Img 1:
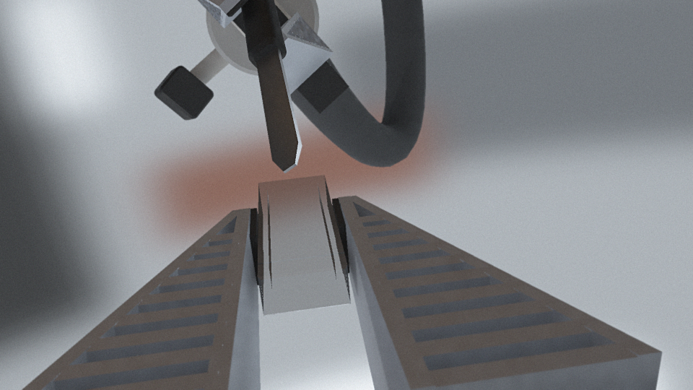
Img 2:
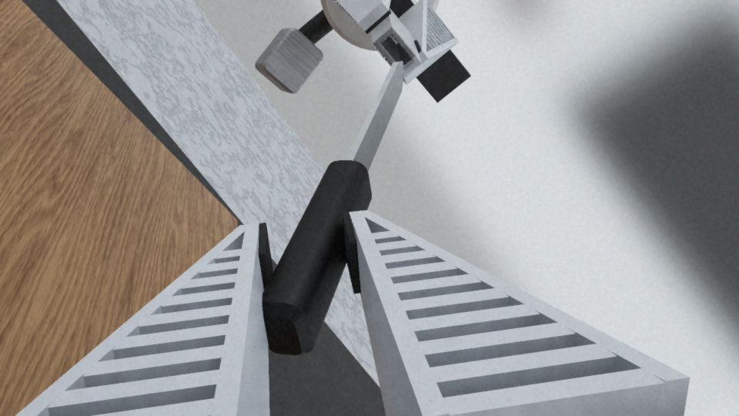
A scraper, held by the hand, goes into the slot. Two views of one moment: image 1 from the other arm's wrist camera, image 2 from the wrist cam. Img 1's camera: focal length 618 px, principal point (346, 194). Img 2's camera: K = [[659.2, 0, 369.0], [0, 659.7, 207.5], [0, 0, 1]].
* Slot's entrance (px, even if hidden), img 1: (293, 193)
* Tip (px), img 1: (290, 168)
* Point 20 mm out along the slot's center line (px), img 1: (290, 168)
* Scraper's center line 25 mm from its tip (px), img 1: (281, 123)
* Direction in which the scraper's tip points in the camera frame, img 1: [0.19, 0.64, -0.74]
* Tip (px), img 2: (402, 67)
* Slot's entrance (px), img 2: (397, 53)
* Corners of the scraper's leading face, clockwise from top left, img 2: (400, 61), (402, 60), (404, 73), (401, 73)
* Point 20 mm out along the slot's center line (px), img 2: (401, 67)
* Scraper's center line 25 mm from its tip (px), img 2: (387, 98)
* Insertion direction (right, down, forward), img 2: [-0.03, -0.46, 0.89]
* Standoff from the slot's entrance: 21 mm
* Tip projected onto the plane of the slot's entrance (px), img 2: (398, 52)
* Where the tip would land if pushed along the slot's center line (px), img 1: (293, 194)

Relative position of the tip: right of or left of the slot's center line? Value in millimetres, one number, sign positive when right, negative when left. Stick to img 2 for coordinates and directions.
0

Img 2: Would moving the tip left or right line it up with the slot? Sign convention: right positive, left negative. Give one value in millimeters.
0

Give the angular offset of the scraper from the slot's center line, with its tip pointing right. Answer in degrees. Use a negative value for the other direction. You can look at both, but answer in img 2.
+15

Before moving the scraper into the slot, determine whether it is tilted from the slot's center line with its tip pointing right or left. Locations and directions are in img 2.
Right

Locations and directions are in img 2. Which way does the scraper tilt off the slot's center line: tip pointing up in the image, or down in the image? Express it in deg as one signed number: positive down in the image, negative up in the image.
-9

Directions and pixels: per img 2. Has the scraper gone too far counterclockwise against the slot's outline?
No

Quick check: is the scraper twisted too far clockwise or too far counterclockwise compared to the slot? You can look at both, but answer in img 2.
clockwise

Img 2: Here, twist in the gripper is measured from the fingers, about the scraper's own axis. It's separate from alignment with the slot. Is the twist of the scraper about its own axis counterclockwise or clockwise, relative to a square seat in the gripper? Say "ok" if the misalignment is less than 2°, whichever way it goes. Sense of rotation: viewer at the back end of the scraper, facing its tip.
Counterclockwise
